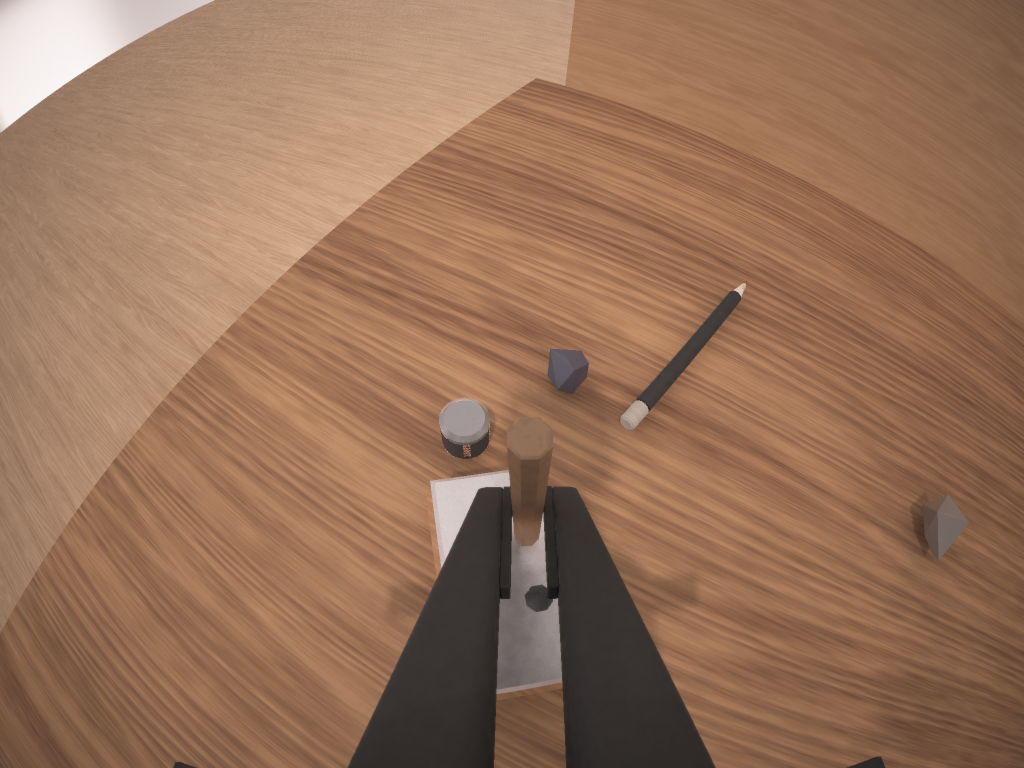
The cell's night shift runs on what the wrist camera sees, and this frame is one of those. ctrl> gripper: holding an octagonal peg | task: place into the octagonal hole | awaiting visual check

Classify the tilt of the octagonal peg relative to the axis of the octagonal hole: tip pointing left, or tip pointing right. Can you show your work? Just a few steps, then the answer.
Tip at (526, 534)
50 mm back along its center line: (528, 493)
If it were straight, that would be at (541, 481)
The difference has a component of 13.3 px left
At about 4.14 px/mm, that's 13.3 / 4.14 = 3.2 mm
Its top leans asin(3.2 / 50) = 4° that way, so its tip points right
=> right
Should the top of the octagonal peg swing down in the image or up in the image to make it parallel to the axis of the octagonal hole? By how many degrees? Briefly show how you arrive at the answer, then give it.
Tip at (526, 534)
50 mm back along its center line: (528, 493)
If it were straight, that would be at (541, 481)
The difference has a component of 11.9 px down in the image
At about 3.88 px/mm, that's 11.9 / 3.88 = 3.1 mm
Its top leans asin(3.1 / 50) = 4° that way, so its tip points up in the image
=> up, 4°
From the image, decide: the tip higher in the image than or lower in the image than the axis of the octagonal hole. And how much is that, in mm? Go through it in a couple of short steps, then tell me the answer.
Tip at (526, 534), octagonal hole at (538, 598)
Gap along the axis ≈ 0.5 mm
Pushed straight in, it lands at (526, 534)
Its miss has a component of 63.6 px up in the image
Scale that way ≈ 2.94 px/mm
Offset = 63.6 / 2.94 = 21.6 mm
=> higher, 21.6 mm
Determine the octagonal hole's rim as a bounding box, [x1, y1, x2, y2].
[524, 584, 552, 611]
